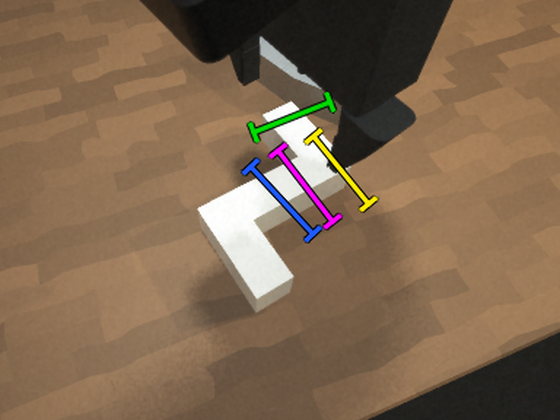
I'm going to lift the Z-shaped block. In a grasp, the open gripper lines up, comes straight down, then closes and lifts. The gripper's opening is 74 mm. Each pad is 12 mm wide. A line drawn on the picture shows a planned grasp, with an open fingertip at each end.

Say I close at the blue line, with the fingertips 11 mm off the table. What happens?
It's held firmly, and lifts cleanly.
